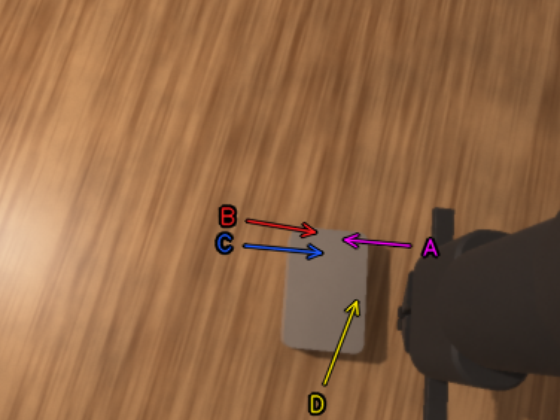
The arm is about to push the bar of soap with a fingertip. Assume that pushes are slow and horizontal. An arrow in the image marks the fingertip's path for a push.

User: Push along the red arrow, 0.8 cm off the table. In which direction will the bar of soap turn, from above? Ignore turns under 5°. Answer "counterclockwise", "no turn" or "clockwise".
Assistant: clockwise
